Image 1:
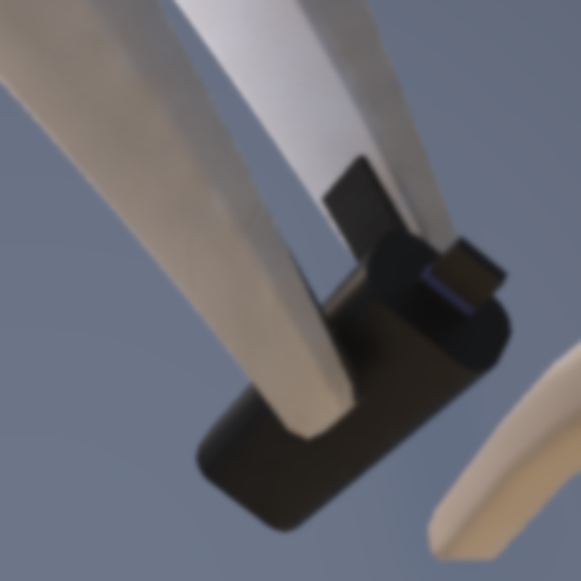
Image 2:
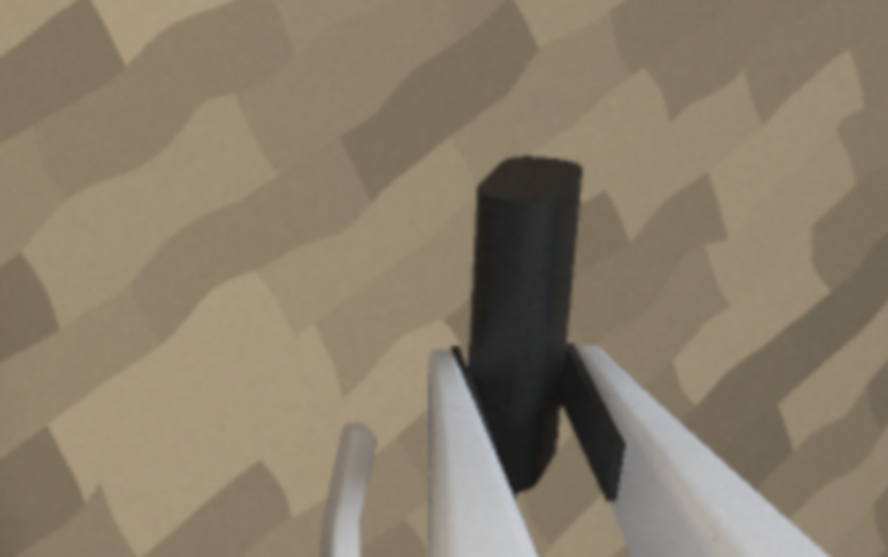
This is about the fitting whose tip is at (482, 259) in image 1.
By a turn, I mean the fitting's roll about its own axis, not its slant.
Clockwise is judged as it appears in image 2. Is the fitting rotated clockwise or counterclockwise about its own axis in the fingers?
clockwise
